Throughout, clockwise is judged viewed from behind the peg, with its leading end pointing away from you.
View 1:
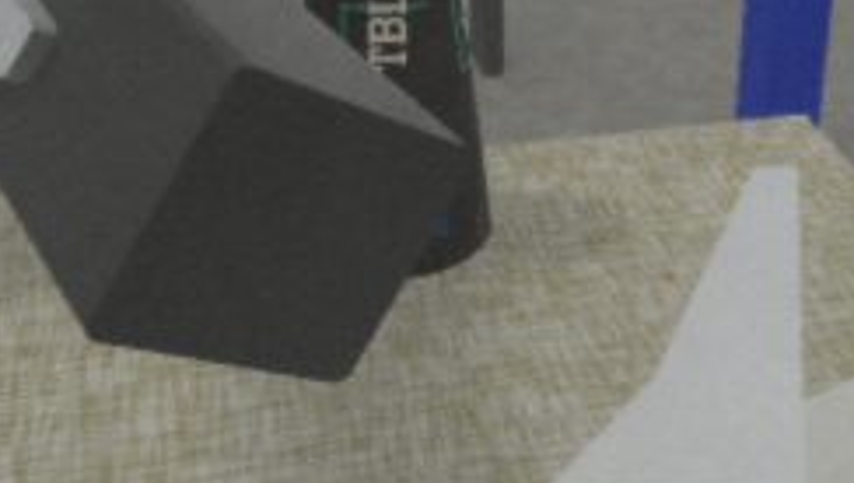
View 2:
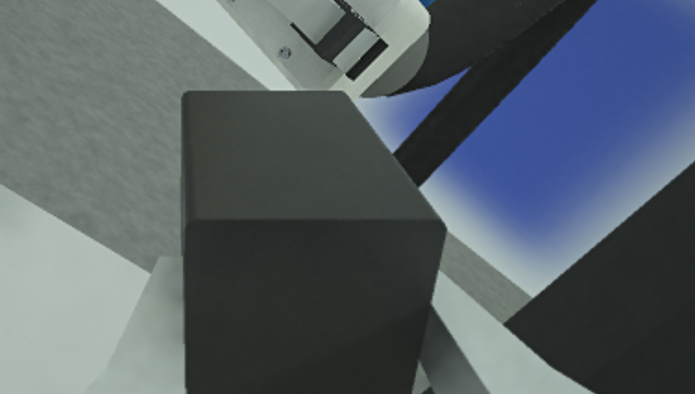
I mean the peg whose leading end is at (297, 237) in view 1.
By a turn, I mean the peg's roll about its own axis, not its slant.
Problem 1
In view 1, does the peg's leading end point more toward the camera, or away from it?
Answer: Toward
